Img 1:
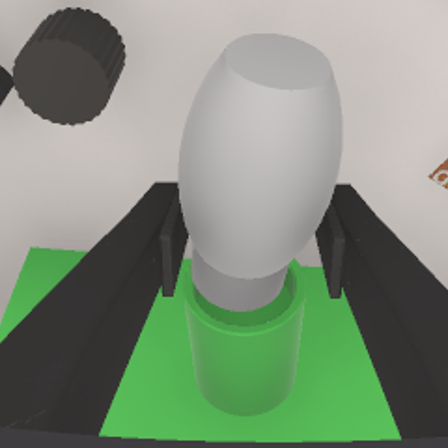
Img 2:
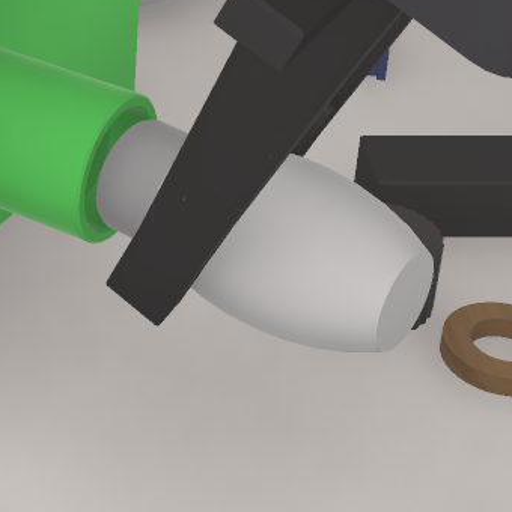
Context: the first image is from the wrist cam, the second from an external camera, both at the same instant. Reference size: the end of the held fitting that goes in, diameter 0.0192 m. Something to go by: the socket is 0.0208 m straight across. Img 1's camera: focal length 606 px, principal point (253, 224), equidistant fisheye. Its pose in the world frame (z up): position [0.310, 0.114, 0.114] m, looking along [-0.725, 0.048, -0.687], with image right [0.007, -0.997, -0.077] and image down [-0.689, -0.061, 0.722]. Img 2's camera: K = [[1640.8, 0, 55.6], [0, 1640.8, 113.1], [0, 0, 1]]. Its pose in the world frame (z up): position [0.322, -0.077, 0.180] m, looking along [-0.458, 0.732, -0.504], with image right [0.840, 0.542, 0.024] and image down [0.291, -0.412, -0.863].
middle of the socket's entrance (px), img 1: (244, 282)
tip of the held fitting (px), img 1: (237, 275)
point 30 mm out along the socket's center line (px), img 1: (243, 173)
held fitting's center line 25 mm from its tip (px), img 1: (254, 186)
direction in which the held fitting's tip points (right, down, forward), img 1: [-0.14, 0.68, 0.72]
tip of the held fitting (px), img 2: (131, 172)
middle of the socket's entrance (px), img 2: (119, 169)
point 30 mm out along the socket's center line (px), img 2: (286, 229)
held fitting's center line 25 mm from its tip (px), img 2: (257, 232)
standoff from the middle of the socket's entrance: 0.0013 m
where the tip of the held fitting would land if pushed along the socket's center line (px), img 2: (124, 169)
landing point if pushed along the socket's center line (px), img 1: (237, 279)
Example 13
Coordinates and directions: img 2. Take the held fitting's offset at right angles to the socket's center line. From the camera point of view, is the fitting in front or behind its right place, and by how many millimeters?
Behind, 1.7 mm
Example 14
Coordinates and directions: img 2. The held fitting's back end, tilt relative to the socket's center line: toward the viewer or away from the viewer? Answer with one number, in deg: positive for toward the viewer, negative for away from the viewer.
6
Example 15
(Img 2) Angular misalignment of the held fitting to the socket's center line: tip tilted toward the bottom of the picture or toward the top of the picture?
up
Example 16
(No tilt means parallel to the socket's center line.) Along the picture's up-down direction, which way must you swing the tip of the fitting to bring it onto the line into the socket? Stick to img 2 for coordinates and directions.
Downward
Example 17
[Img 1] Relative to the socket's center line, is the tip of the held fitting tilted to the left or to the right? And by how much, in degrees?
8° left
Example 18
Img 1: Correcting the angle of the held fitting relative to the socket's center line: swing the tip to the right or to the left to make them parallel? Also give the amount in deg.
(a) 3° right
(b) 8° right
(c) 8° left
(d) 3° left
b
